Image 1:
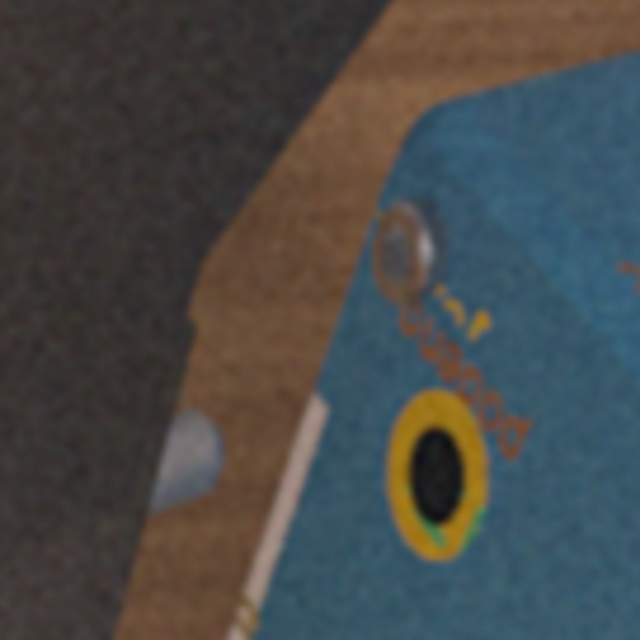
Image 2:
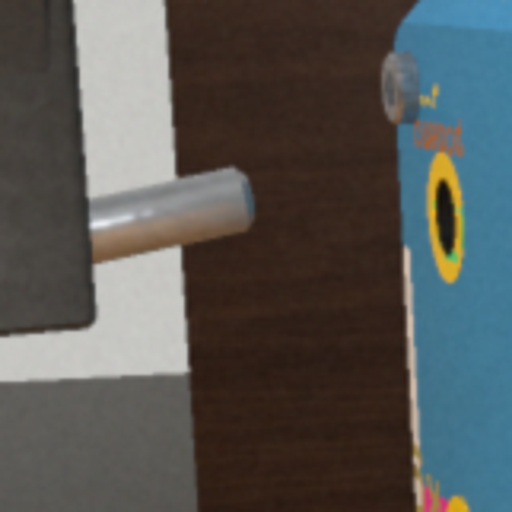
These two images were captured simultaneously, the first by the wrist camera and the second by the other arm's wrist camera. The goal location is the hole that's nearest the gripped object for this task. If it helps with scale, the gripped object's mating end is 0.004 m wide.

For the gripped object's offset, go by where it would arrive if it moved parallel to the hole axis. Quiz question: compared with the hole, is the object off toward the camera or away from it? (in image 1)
Away from it
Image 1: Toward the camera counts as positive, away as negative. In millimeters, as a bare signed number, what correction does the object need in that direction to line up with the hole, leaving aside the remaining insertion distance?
1.7
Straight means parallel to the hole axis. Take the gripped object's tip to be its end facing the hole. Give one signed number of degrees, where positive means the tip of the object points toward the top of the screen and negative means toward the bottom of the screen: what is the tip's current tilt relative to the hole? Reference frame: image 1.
5.2
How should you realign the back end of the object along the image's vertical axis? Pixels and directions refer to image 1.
Tilt it up
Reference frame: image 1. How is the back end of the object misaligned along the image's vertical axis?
Tilted down
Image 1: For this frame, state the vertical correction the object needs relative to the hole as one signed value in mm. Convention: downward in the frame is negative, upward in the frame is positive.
-4.2 mm
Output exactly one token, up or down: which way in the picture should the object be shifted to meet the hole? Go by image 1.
down
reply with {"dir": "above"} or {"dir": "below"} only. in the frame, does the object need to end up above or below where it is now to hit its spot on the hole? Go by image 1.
{"dir": "below"}
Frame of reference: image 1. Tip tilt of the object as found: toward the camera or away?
As found, the tip is tilted 5.4° toward the camera.
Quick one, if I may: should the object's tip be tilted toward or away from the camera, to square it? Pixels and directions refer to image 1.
Away
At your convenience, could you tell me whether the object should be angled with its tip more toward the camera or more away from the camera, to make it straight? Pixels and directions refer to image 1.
Away
